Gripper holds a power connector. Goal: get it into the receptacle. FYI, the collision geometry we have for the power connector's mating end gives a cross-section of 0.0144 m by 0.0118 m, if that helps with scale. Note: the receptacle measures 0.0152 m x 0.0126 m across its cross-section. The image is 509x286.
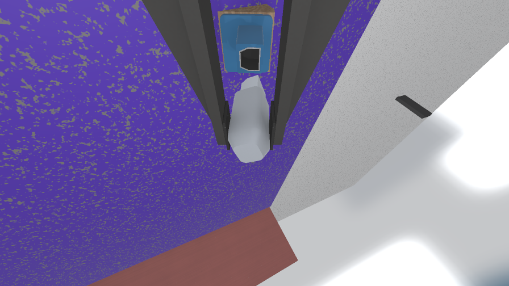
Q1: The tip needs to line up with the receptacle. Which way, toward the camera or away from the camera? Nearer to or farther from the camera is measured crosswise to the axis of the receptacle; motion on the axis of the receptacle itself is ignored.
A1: Toward
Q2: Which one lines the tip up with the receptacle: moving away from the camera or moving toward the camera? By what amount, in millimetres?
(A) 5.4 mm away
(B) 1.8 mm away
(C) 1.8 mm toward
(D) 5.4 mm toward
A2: D
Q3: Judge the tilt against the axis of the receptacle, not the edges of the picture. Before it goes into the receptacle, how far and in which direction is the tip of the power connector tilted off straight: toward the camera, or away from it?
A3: 4° away from the camera
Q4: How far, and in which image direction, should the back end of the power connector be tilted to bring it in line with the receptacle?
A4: 2° to the right
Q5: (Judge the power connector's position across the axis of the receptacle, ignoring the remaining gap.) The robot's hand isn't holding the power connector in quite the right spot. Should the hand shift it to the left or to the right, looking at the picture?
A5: It should shift it to the left.
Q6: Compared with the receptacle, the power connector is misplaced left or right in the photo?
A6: Right
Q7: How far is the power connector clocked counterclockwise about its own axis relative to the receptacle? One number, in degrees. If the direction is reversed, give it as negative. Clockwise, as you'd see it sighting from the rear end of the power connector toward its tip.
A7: 21
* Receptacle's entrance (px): (249,59)
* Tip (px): (253,87)
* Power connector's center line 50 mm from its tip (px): (248,147)
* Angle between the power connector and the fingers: 86°
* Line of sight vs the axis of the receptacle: 29°
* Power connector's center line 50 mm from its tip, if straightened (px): (252,151)
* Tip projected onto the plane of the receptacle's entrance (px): (253,66)
